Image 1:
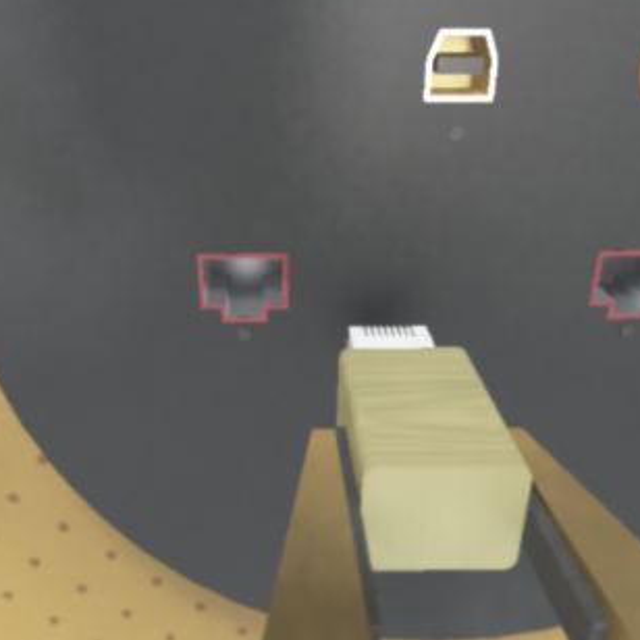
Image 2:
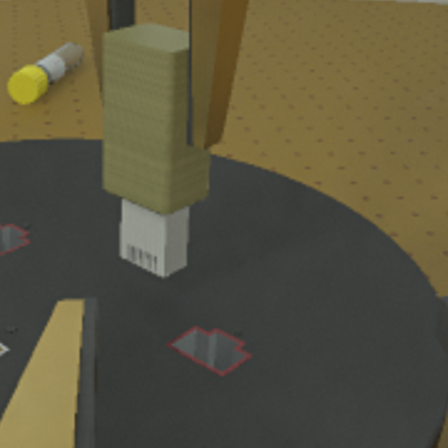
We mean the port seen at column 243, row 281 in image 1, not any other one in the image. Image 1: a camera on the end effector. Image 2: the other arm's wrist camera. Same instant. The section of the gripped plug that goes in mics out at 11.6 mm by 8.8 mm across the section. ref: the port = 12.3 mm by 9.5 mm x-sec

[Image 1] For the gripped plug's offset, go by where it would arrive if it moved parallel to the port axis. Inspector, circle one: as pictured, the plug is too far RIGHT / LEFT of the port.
Right
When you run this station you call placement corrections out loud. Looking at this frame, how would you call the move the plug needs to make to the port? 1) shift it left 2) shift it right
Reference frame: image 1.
1
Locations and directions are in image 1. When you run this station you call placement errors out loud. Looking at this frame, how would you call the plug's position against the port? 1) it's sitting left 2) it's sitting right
2
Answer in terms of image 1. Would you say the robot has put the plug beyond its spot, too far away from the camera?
Yes
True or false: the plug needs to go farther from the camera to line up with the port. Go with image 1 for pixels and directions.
False
